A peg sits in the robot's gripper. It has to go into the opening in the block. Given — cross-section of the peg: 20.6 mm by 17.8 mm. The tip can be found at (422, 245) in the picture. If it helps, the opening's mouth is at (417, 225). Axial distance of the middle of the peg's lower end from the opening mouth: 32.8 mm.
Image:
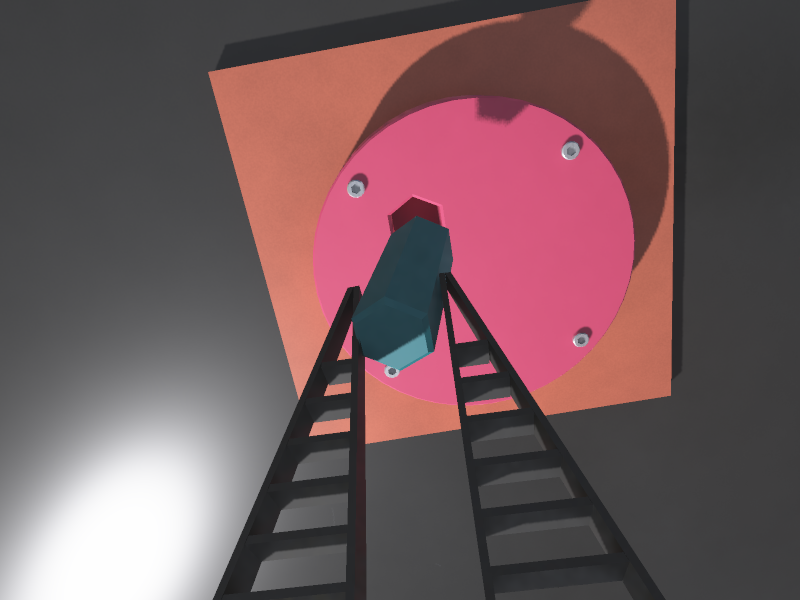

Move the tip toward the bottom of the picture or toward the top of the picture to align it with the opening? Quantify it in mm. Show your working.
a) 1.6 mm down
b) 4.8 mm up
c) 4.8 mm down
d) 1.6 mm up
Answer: Tip at (422, 245), opening at (417, 225)
Gap along the axis ≈ 32.8 mm
Pushed straight in, it lands at (417, 221)
Its miss has a component of 4.3 px toward the top of the picture
Scale that way ≈ 2.7 px/mm
Offset = 4.3 / 2.7 = 1.6 mm
Answer: a

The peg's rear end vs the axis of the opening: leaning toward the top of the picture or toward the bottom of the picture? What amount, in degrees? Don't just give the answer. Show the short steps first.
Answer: Tip at (422, 245)
50 mm back along its center line: (392, 335)
If it were straight, that would be at (436, 306)
The difference has a component of 32.1 px toward the bottom of the picture
At about 4.06 px/mm, that's 32.1 / 4.06 = 7.9 mm
Its rear end leans asin(7.9 / 50) = 9° that way, so its tip points toward the top of the picture
Answer: down, 9°

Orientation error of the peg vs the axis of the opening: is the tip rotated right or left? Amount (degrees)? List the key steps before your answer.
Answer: Tip at (422, 245)
50 mm back along its center line: (392, 335)
If it were straight, that would be at (436, 306)
The difference has a component of 43.4 px left
At about 4.42 px/mm, that's 43.4 / 4.42 = 9.8 mm
Its rear end leans asin(9.8 / 50) = 11° that way, so its tip points right
Answer: right, 11°
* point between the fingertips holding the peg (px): (400, 288)
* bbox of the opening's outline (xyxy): [390, 198, 443, 251]
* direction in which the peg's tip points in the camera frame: [0.17, -0.50, 0.85]
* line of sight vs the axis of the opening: 14°
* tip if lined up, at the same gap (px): (423, 250)
